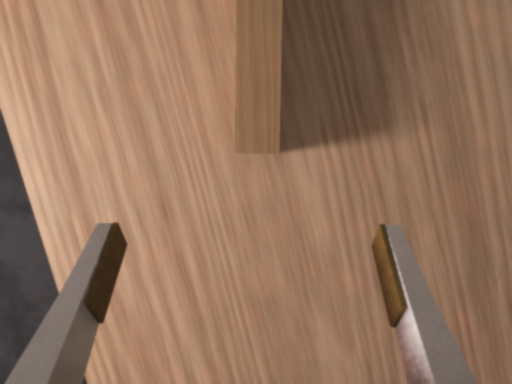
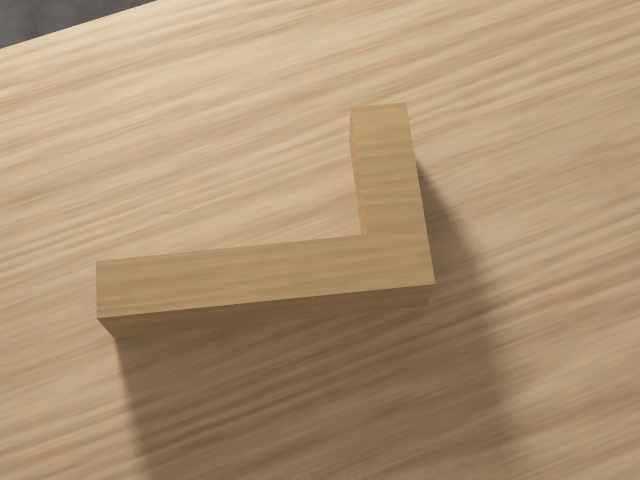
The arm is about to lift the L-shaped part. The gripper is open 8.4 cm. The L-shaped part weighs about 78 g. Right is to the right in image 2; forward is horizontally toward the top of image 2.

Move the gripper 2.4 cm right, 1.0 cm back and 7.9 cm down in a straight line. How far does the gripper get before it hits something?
All the way
